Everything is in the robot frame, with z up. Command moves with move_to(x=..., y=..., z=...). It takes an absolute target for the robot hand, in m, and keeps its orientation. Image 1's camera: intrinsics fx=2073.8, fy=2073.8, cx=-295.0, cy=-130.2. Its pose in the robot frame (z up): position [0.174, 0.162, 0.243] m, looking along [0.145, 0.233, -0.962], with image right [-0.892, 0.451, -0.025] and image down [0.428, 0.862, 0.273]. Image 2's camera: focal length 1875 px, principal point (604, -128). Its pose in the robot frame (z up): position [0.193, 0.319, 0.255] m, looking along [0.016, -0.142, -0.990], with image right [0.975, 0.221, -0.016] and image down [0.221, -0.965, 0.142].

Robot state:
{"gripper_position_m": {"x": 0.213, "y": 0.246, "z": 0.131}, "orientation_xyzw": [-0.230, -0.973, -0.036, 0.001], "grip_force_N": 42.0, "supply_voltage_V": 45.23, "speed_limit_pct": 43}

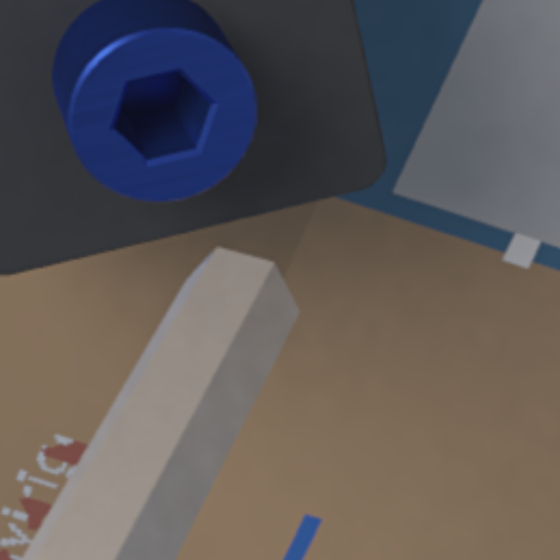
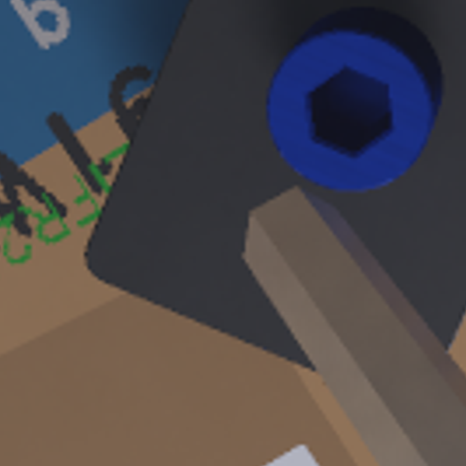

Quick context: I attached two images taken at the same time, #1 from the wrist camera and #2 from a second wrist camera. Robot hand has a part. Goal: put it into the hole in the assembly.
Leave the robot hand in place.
move_to(x=0.213, y=0.246, z=0.131)
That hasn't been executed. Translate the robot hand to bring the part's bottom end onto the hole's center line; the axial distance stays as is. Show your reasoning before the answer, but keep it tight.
Now at {"x": 0.213, "y": 0.246, "z": 0.131}
Move by {"x": 0.000, "y": 0.001, "z": 0.000}
x: 0.213 + 0.000 = 0.213
y: 0.246 + 0.001 = 0.247
z: 0.131 + 0.000 = 0.131
Answer: move_to(x=0.213, y=0.247, z=0.131)
